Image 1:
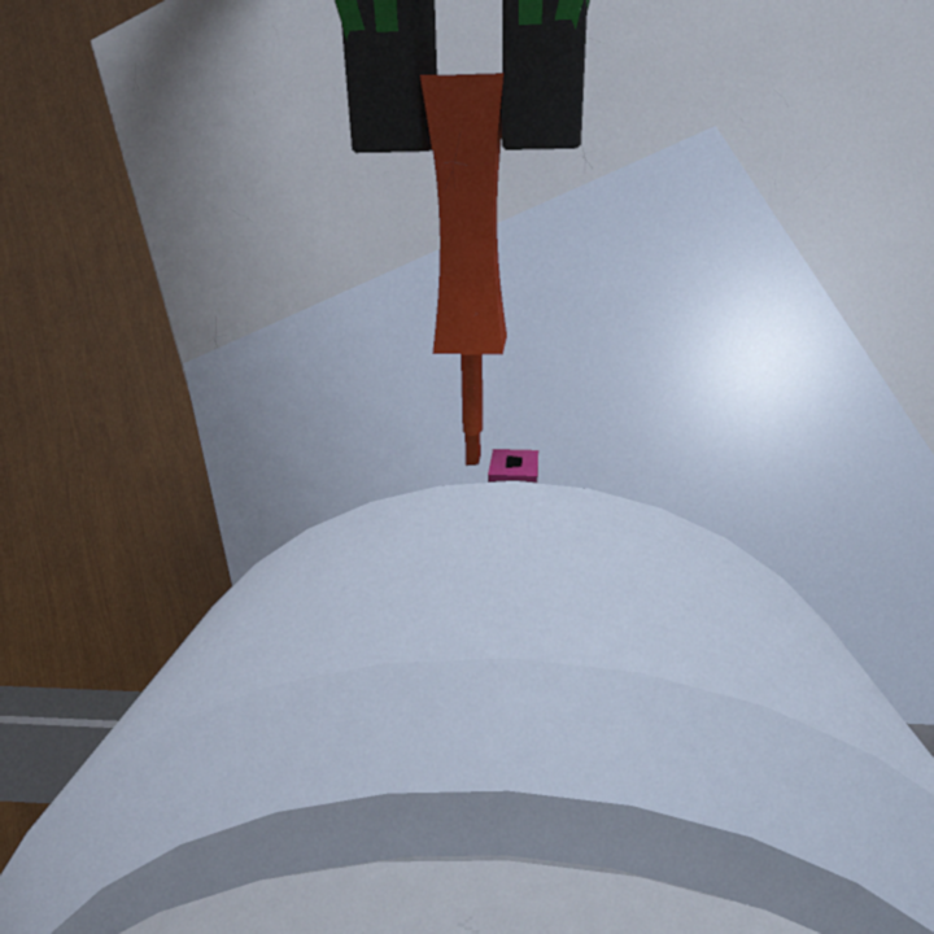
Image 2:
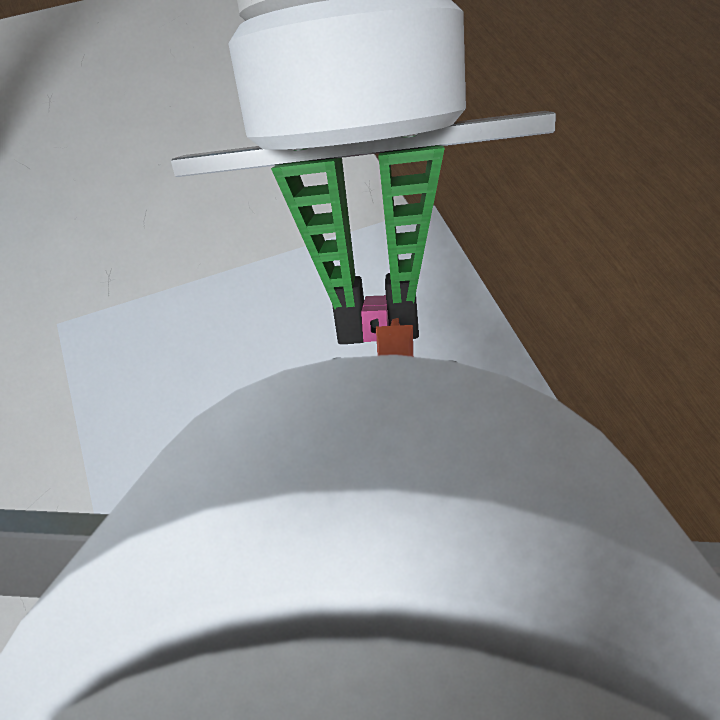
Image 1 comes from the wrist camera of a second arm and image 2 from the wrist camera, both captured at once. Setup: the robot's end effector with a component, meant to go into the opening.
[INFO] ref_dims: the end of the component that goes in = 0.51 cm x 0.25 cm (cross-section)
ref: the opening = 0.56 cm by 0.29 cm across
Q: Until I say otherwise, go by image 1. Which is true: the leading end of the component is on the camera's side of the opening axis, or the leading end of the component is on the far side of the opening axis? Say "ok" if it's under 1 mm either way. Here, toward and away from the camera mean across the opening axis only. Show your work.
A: Image 1: tip at (473, 460), opening at (514, 461)
Image 2: tip at (395, 324), opening at (374, 326)
Let g be the gap along the axis, d the offset away from image 1's camera, and s the offset to the right in image 1
s ≈ -7.4 mm
In image 1 it looks 0.1 mm out along the axis: 0.91 g + 0.42 d + 0.01 s = 0.1
In image 2 it looks -1.8 mm out along the axis: 0.29 g + 0.92 d + 0.27 s = -1.8
Solving: g = 0.1 mm, d = 0.2 mm
Answer: ok

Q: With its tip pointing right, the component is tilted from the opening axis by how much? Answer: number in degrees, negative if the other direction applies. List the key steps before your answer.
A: Tip at (473, 460)
50 mm back along its center line: (468, 162)
If it were straight, that would be at (468, 162)
The difference has a component of 0.7 px left
At about 6.55 px/mm, that's 0.7 / 6.55 = 0.1 mm
Its tail end leans asin(0.1 / 50) = 0° that way
Answer: 0
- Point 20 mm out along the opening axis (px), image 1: (515, 355)
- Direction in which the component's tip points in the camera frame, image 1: [0.02, 0.91, 0.42]
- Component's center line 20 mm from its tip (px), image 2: (395, 342)
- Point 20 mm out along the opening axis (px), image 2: (371, 344)
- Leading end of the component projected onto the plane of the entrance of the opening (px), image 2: (395, 324)
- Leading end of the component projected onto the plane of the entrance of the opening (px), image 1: (473, 461)
